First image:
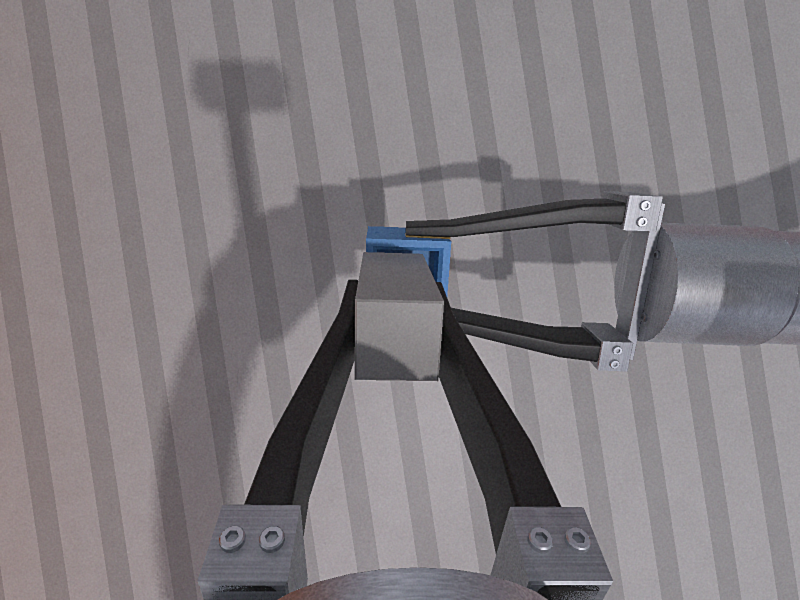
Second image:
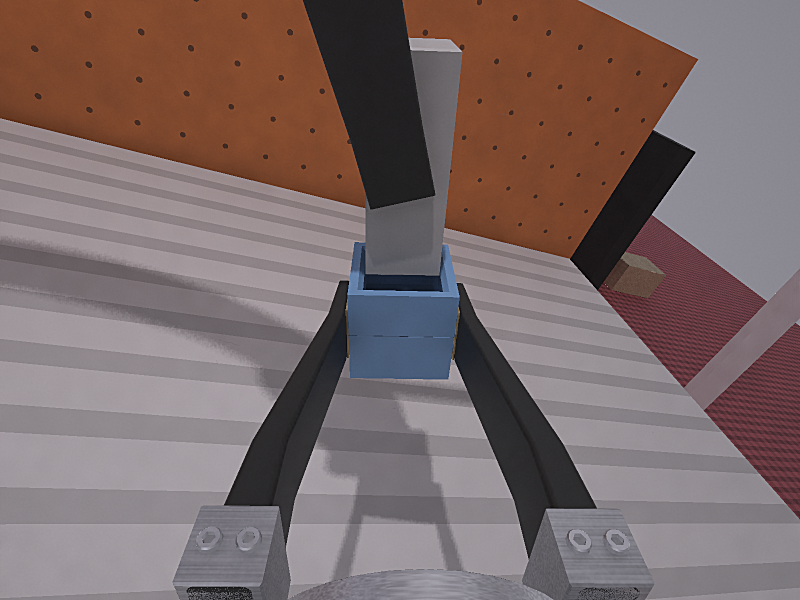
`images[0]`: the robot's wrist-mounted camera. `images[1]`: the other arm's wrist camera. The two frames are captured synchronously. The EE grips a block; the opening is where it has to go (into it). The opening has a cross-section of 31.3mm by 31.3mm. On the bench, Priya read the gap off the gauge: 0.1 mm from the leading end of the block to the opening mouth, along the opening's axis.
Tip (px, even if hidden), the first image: (392, 281)
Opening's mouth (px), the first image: (407, 281)
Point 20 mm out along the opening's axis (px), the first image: (409, 292)
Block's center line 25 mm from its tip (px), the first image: (393, 295)
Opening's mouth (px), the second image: (402, 267)
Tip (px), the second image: (401, 257)
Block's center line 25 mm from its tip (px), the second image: (404, 203)
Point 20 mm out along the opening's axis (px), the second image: (404, 223)
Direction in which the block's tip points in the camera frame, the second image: [-0.04, 0.82, 0.57]
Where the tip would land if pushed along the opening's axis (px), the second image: (401, 258)
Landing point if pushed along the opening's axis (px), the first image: (392, 281)

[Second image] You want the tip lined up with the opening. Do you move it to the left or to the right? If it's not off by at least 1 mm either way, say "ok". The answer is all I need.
ok

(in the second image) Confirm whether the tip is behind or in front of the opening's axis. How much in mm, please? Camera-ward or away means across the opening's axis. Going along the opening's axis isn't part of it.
8 mm behind

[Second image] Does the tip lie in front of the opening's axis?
No

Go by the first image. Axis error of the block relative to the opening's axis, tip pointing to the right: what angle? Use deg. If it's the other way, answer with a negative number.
0
